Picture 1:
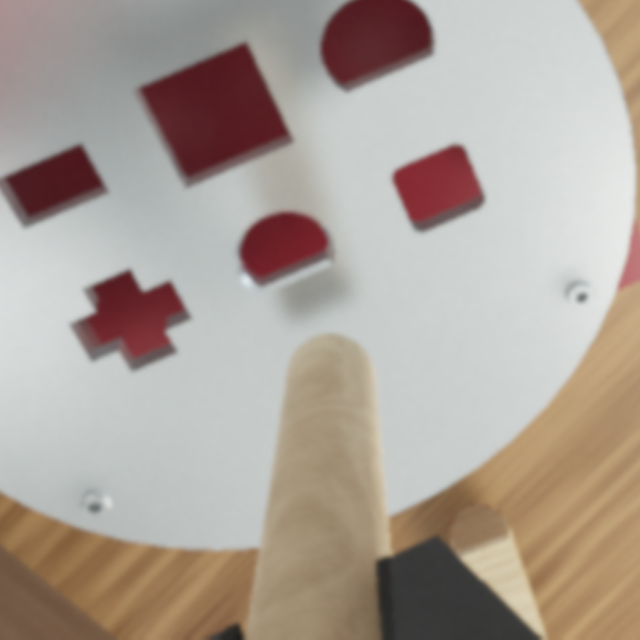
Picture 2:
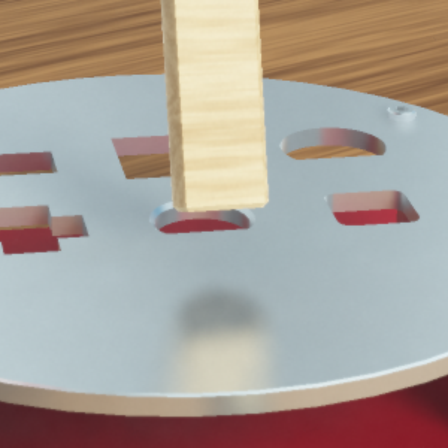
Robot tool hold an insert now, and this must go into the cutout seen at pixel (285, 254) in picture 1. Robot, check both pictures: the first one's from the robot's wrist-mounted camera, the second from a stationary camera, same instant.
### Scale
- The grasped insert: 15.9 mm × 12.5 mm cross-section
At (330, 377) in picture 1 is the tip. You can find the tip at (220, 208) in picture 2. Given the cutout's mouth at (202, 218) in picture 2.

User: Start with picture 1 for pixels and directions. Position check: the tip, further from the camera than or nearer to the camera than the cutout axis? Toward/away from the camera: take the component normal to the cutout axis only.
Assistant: Further
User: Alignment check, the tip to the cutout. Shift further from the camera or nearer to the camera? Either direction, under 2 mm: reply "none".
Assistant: Nearer
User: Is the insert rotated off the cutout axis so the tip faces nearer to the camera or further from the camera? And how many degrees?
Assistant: 19 deg further
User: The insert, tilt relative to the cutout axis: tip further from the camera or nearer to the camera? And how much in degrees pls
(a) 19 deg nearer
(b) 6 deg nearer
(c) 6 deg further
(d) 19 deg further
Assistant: d
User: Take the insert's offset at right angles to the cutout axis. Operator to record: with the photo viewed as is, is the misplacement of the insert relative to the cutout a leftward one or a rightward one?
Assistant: Rightward
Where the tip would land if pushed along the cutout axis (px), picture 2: (220, 264)
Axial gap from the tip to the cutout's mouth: 10.1 mm
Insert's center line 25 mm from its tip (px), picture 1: (328, 453)
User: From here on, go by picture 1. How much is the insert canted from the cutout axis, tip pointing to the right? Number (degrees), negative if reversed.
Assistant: 5
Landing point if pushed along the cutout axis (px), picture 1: (324, 337)
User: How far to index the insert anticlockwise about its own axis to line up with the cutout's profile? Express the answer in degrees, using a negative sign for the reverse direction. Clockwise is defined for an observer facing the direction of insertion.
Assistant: -1
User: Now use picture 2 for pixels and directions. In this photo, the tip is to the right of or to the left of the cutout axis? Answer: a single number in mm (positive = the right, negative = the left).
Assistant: 3.2
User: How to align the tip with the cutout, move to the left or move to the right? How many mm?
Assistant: 3.2 mm left
